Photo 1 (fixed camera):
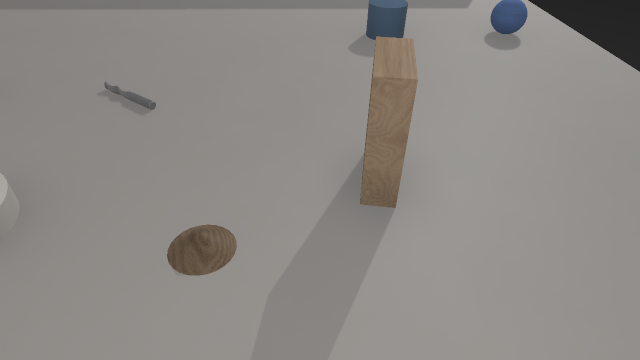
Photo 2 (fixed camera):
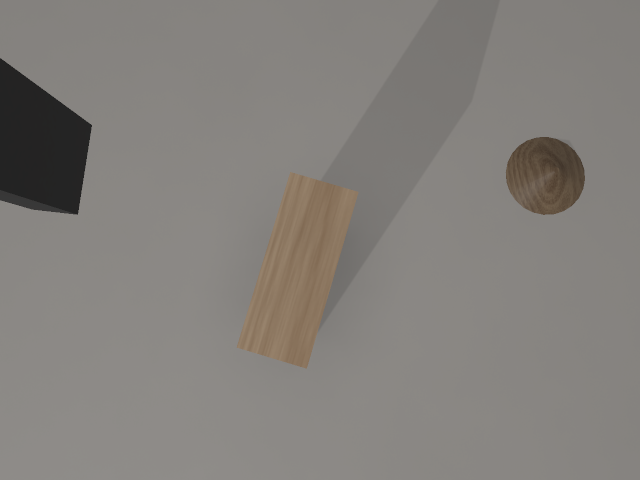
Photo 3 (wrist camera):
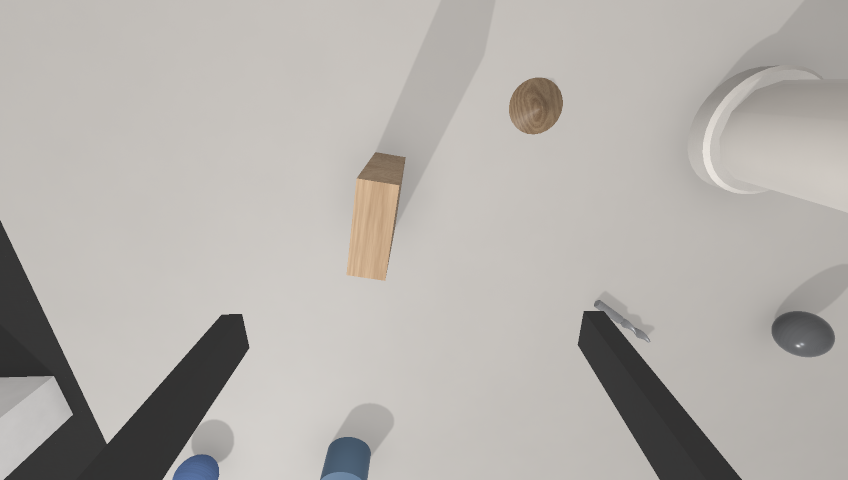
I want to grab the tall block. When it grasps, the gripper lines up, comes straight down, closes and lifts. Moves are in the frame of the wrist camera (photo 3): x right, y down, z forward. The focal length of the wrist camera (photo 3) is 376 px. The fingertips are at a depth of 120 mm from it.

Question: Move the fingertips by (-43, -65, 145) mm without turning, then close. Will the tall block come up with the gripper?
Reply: Yes.

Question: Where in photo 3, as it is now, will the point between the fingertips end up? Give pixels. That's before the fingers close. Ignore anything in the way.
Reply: (358, 187)

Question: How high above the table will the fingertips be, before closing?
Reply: 36 mm
